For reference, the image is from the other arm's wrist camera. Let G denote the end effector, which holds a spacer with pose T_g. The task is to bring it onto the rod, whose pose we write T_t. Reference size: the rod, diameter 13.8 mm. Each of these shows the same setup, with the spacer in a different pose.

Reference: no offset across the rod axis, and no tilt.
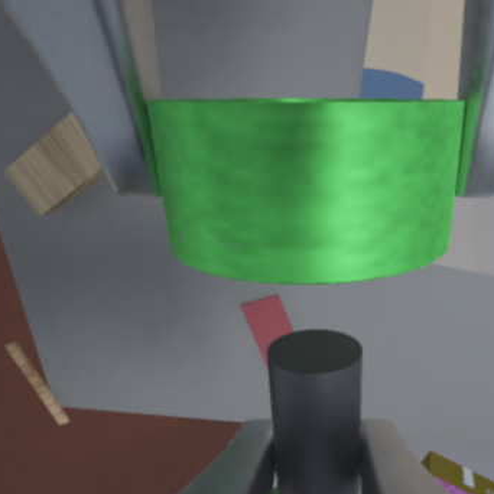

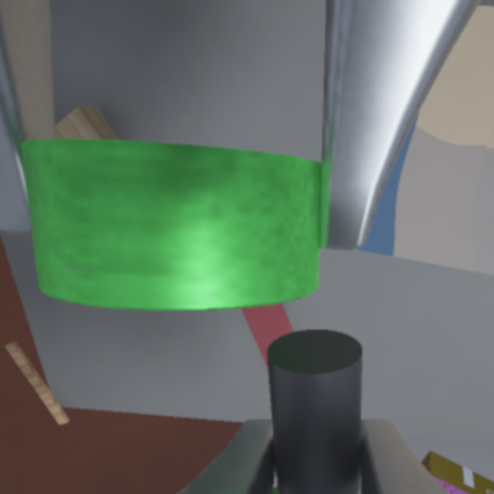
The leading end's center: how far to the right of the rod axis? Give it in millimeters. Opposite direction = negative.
-16.4
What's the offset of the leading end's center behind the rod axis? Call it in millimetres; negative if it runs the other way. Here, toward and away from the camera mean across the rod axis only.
3.3
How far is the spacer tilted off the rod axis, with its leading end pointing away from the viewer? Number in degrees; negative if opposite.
-10.4

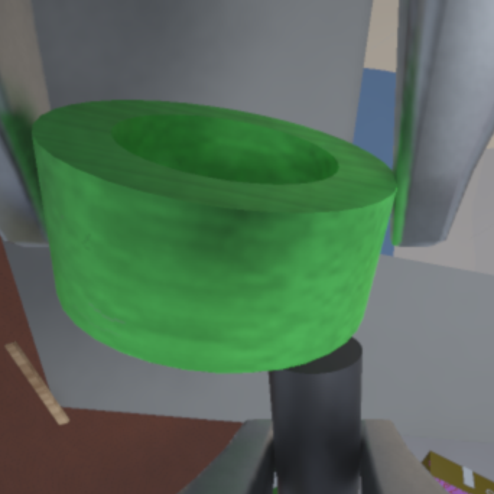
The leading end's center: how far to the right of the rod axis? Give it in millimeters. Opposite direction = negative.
-11.4
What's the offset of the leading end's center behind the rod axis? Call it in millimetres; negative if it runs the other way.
-5.1
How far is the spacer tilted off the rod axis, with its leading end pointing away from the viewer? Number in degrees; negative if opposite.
9.1

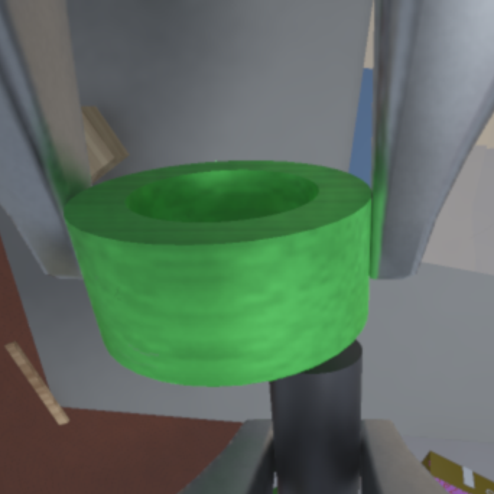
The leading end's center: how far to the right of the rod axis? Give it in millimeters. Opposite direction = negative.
-10.0
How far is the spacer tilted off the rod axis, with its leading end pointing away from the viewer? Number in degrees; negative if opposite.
5.0

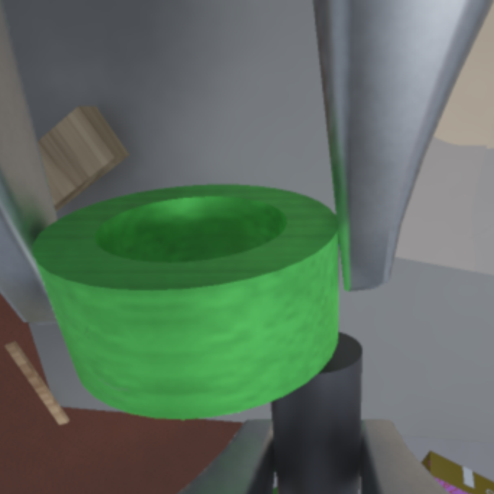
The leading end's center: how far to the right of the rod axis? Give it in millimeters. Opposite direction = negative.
-14.0
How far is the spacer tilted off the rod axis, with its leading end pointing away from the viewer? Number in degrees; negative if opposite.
6.2

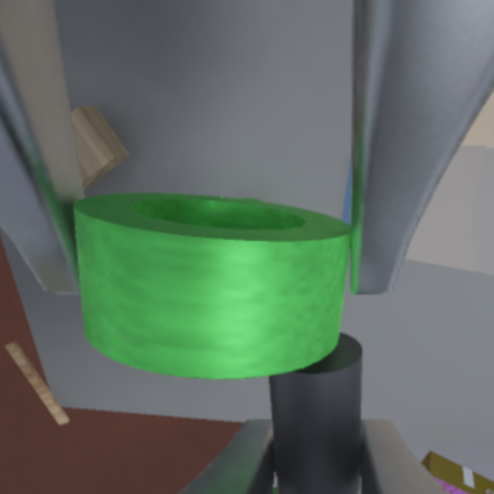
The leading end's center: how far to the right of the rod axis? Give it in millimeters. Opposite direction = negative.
-13.4
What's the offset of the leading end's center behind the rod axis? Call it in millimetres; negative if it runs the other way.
4.1
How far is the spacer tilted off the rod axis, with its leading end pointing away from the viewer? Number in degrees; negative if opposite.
-3.8

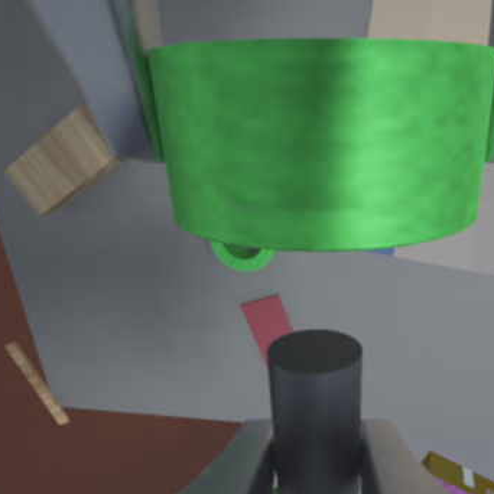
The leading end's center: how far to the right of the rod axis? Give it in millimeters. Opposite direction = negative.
1.9
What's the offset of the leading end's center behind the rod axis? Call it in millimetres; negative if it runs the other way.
-3.3
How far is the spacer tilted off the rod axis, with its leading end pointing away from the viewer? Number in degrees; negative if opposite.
0.0

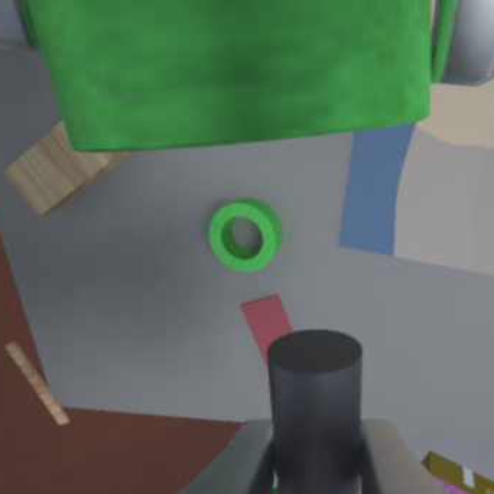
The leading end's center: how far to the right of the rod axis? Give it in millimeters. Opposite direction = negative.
-5.6
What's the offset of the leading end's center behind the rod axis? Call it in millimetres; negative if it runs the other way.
-7.3
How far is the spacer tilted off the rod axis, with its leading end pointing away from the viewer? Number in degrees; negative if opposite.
-1.2
